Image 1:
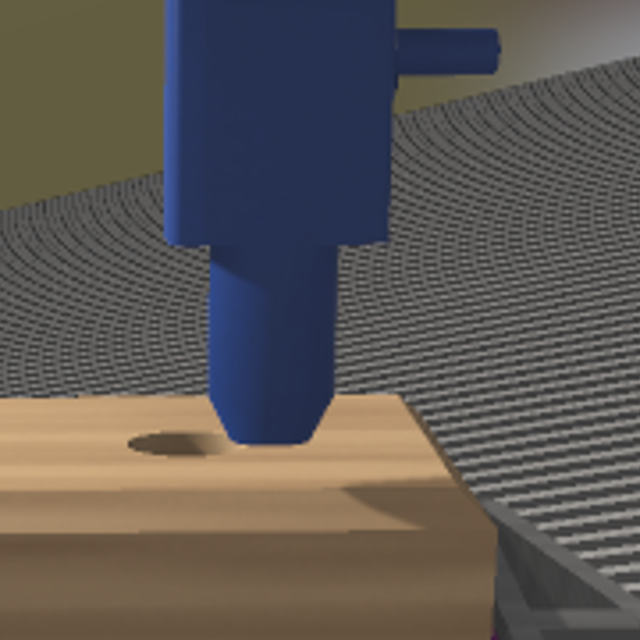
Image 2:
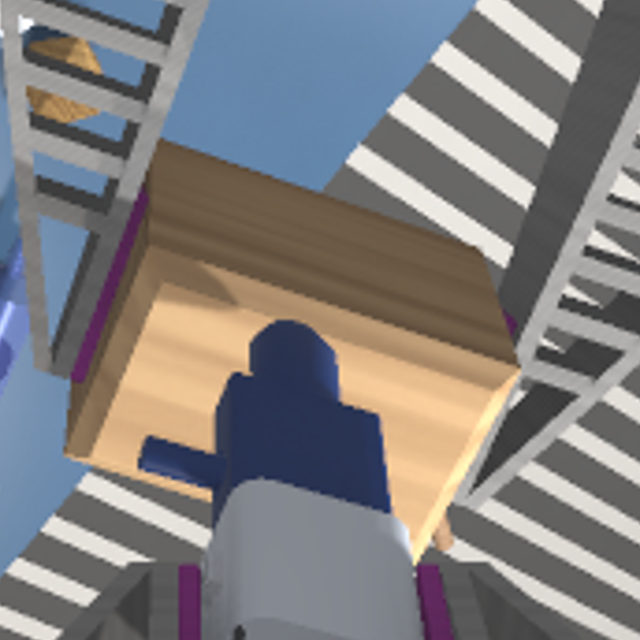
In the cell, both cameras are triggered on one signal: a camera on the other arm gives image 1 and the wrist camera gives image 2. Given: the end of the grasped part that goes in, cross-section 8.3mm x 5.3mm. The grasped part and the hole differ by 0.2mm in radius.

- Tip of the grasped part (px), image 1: x=270, y=439
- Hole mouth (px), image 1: x=186, y=443
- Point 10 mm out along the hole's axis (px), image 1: x=188, y=309
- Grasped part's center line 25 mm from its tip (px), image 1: x=278, y=55
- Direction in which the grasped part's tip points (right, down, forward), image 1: [0.01, 0.98, 0.20]
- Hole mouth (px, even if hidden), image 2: x=295, y=416
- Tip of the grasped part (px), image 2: x=292, y=336
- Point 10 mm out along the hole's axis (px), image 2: x=302, y=472
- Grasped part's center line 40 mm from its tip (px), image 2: x=308, y=617
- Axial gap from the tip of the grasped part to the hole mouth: 0.0036 m
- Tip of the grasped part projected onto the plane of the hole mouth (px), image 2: x=290, y=317
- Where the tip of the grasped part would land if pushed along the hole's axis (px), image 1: x=268, y=491
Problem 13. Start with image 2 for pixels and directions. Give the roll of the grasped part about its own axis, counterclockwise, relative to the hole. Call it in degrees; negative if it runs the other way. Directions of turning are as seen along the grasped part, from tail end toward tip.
2
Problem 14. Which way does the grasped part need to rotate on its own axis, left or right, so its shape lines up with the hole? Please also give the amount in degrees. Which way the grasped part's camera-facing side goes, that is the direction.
Right, 2 degrees
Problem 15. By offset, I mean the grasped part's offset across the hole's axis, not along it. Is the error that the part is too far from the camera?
No
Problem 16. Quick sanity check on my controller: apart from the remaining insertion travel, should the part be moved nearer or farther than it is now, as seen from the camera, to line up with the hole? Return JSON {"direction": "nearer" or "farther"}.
{"direction": "farther"}
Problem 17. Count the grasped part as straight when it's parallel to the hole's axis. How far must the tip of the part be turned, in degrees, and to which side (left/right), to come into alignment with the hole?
2 degrees, left
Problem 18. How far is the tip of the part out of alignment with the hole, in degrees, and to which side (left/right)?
2 degrees, right
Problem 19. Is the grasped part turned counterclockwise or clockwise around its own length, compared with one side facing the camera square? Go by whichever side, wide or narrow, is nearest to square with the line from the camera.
Clockwise
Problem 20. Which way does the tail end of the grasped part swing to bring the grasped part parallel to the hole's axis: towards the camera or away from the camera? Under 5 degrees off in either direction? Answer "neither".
neither
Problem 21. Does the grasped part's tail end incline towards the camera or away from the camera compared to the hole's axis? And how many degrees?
Away, 3 degrees
